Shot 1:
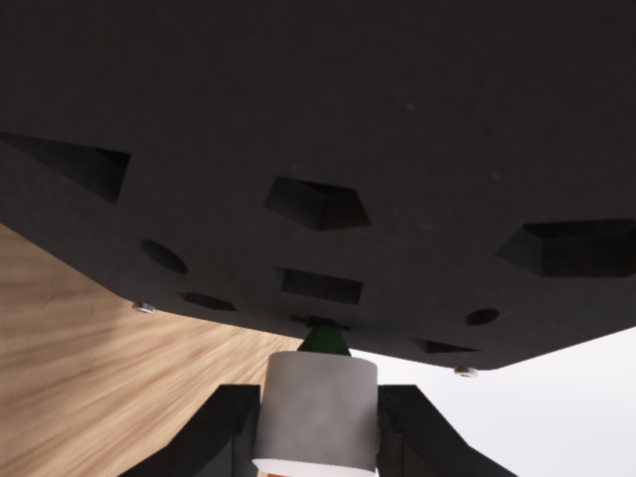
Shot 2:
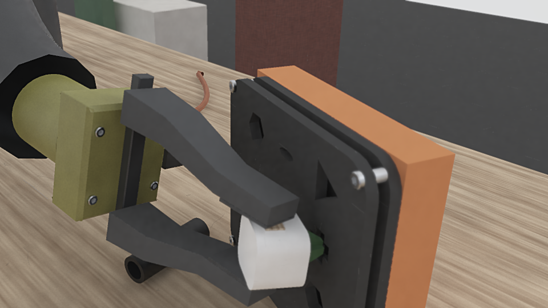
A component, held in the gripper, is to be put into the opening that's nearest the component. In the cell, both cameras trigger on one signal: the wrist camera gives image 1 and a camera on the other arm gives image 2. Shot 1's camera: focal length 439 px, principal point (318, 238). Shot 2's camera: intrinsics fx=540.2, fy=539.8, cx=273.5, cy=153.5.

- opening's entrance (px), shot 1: (319, 323)
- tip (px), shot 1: (326, 331)
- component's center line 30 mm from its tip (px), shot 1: (313, 469)
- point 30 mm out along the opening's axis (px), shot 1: (292, 462)
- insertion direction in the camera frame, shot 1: [0.19, -0.91, 0.38]
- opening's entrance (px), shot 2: (318, 245)
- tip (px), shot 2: (320, 246)
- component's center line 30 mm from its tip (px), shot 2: (248, 250)
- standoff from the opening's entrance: 0.9 mm
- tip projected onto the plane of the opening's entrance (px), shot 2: (322, 245)
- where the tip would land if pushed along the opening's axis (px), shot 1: (326, 327)
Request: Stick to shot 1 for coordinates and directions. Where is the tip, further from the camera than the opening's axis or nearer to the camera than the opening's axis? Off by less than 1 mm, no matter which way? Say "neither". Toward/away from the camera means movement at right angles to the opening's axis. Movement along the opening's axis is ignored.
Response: further
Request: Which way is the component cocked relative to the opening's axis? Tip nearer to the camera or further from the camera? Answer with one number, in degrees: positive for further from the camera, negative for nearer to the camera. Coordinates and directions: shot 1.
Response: +11
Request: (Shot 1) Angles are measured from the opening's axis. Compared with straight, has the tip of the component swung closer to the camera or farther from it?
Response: farther
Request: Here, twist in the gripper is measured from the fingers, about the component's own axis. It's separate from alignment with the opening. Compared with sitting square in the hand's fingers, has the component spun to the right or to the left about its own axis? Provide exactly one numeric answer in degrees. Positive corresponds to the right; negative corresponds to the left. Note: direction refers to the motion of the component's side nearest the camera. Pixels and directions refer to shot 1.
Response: +1
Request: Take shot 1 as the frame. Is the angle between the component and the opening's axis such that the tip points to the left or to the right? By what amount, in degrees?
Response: left, 5 deg
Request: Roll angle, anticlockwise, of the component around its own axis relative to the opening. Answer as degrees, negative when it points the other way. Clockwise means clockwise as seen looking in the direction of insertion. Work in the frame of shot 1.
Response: +1
